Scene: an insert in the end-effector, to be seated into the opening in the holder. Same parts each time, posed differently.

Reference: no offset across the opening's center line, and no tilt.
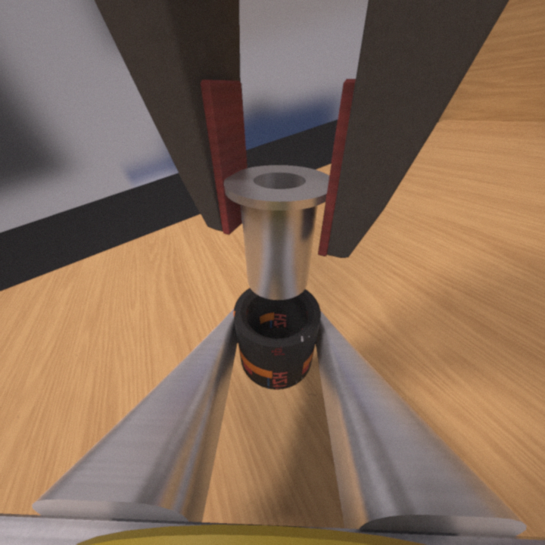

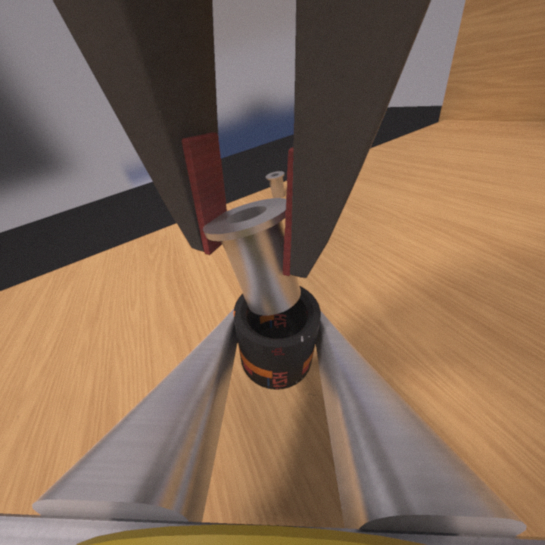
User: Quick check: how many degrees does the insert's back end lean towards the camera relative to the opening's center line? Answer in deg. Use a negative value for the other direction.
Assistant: -8

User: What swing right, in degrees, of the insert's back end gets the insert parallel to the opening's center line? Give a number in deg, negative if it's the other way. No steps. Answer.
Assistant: 16
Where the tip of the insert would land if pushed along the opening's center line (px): [273, 305]
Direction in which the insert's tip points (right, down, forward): [0.27, 0.83, 0.50]
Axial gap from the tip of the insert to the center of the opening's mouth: 4.9 mm

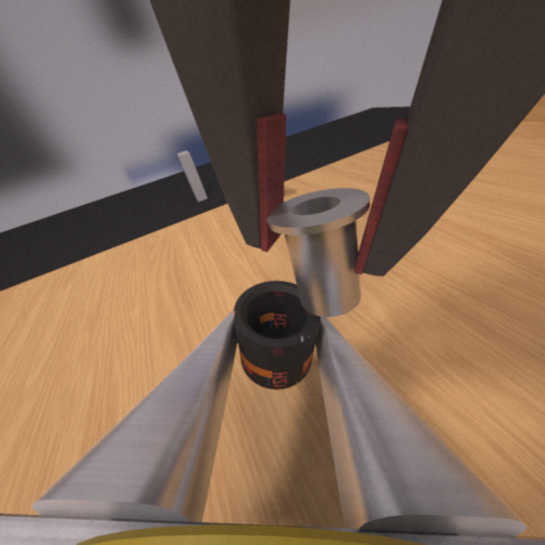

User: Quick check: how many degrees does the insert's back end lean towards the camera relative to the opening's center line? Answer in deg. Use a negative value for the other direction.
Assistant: -4

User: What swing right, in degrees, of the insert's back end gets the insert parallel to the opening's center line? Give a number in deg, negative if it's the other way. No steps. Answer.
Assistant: 16
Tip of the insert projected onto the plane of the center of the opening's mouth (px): [325, 314]
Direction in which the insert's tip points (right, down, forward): [0.25, 0.82, 0.52]
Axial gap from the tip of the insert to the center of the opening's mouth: 9.9 mm

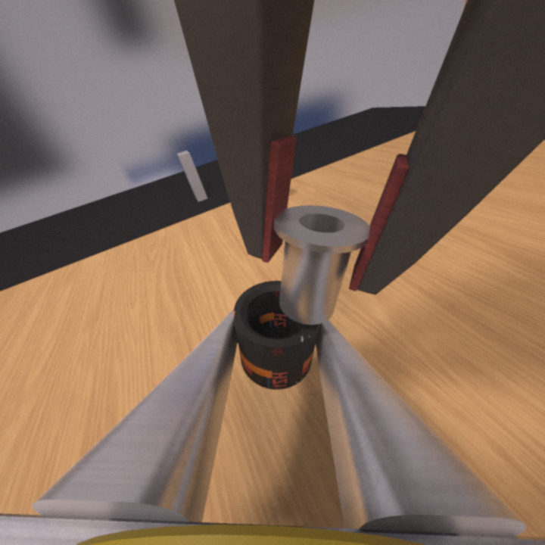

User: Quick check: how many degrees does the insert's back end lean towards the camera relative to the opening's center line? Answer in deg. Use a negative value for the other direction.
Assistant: -3

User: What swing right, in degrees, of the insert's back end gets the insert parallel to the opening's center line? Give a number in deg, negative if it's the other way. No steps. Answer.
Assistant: -2
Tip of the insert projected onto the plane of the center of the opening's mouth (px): [305, 309]
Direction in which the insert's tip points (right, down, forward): [-0.05, 0.80, 0.59]
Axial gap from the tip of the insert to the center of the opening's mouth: 3.2 mm

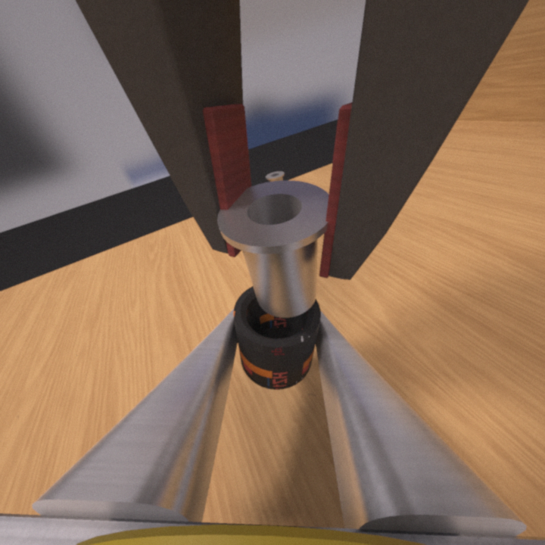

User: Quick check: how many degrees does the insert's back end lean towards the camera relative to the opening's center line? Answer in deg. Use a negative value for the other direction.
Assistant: 9

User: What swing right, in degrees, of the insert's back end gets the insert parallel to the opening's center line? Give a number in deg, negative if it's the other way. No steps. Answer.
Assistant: 7
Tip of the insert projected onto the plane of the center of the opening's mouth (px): [285, 314]
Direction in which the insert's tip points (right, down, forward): [0.13, 0.67, 0.73]
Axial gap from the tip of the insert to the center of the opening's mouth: 12.2 mm

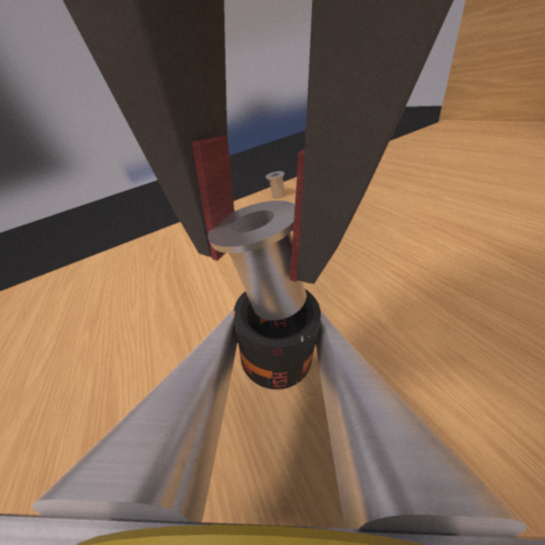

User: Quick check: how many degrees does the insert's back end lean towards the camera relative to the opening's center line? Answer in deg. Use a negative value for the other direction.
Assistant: -2

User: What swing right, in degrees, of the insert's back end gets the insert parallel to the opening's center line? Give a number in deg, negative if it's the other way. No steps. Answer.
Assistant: 15
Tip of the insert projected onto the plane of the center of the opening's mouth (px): [278, 306]
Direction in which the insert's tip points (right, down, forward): [0.26, 0.77, 0.58]
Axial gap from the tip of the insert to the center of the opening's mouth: 4.3 mm
